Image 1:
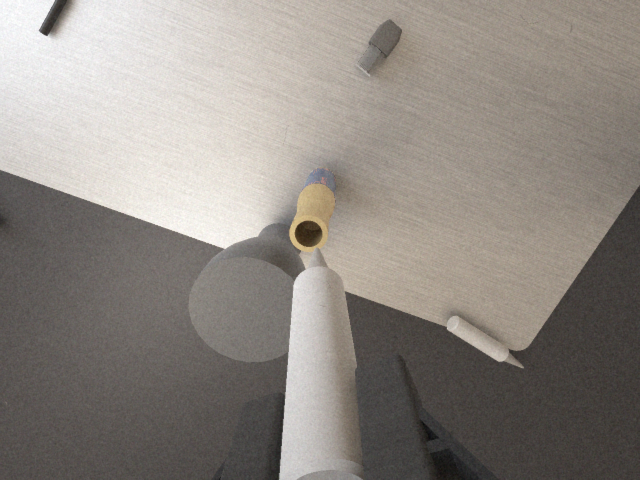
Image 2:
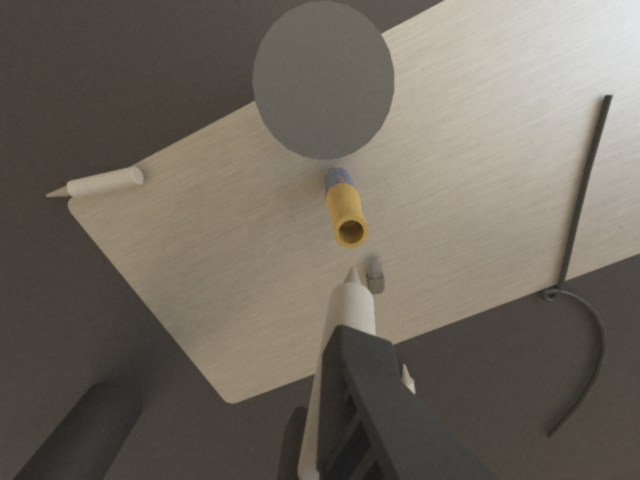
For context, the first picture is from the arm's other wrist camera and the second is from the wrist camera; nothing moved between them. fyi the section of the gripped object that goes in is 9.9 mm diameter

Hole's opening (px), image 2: (351, 232)
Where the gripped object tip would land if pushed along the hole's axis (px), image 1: (320, 227)
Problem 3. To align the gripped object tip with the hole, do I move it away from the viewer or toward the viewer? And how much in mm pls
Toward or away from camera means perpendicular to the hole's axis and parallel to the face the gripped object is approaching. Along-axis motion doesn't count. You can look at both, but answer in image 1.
Away, 3.8 mm
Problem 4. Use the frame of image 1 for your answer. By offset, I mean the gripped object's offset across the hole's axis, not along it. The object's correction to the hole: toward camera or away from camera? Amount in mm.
Away from camera, 3.8 mm.
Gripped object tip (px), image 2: (352, 268)
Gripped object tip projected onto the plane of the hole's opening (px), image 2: (347, 243)
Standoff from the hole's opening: 26.2 mm
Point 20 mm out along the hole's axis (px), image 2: (355, 249)
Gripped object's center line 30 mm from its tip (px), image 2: (350, 312)
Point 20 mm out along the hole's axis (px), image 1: (304, 251)
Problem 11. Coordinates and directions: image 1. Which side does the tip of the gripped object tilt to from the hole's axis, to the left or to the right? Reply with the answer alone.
Left
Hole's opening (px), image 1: (308, 233)
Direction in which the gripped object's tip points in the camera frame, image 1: [-0.03, -0.42, 0.91]
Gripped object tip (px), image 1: (317, 250)
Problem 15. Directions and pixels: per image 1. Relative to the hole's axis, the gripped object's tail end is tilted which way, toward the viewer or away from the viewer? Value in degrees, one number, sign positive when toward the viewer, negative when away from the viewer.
-5
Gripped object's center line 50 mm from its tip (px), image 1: (321, 353)
